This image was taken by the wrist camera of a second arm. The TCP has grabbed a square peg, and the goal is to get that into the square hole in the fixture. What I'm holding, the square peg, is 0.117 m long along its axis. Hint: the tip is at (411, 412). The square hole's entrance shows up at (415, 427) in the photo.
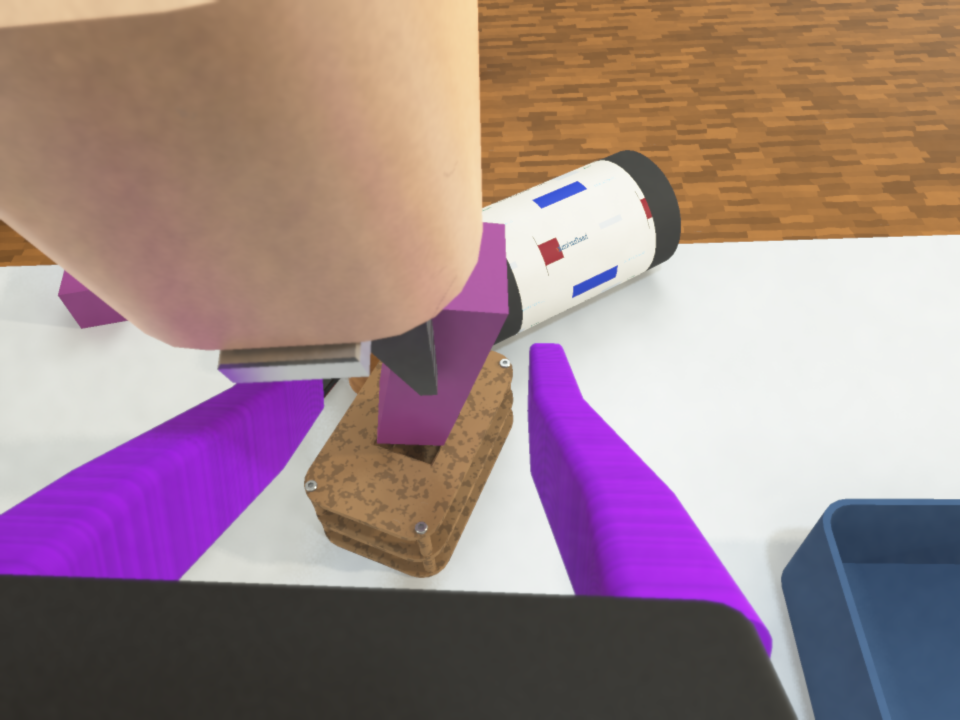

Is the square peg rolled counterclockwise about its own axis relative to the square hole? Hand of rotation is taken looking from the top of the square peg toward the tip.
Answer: yes
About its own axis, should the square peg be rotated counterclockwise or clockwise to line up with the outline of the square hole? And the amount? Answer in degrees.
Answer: 25.1° clockwise
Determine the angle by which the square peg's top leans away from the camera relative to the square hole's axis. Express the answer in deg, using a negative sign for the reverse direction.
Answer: -19.1
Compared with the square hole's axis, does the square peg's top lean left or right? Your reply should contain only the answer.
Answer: right
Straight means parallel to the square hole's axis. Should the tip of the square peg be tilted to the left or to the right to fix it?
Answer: The tip should be tilted to the right.
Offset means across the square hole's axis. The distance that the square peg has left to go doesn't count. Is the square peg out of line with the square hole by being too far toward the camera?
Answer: Yes
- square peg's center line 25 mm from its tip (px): (417, 391)
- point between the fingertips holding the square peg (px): (430, 336)
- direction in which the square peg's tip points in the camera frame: [-0.18, 0.39, 0.90]
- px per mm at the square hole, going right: 2.4
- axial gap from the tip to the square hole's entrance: 13.5 mm
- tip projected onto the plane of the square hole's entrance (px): (415, 431)
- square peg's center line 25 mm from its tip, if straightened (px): (403, 373)
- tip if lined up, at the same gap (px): (412, 408)
